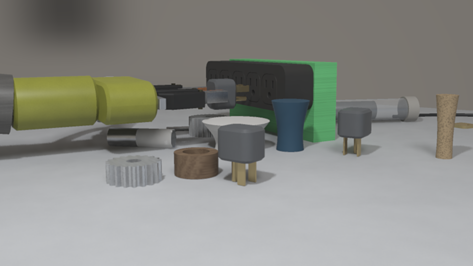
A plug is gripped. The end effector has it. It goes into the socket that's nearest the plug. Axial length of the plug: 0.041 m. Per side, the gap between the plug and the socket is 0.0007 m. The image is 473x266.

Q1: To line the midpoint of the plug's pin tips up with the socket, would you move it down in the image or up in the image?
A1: Up

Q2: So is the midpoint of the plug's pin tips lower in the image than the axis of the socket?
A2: Yes

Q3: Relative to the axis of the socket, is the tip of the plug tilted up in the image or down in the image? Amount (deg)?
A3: Down, 0.2°

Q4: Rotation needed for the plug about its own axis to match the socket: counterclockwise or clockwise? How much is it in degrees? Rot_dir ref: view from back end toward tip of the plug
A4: Unclear from this view: probably between 18.0° clockwise and 13.0° counterclockwise. A closer look or another angle would help.
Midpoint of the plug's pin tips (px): (245, 92)
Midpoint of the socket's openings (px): (253, 87)
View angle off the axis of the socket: 59.7°
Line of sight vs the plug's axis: 60.8°
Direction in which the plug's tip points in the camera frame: [0.88, -0.08, 0.46]
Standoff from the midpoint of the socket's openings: 9 mm
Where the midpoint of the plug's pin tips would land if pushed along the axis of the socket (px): (253, 92)
